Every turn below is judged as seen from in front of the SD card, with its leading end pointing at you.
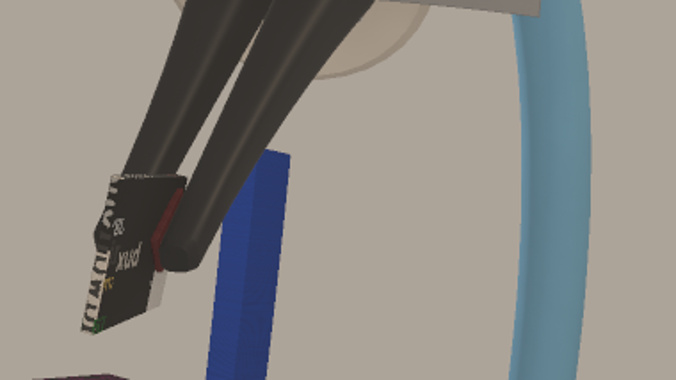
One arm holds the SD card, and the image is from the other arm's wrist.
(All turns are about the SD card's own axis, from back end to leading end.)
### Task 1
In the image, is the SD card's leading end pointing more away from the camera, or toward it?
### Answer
Toward
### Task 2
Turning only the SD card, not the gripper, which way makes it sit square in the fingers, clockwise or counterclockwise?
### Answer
Counterclockwise
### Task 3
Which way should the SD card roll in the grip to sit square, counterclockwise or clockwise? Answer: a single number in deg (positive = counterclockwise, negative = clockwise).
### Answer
8.2
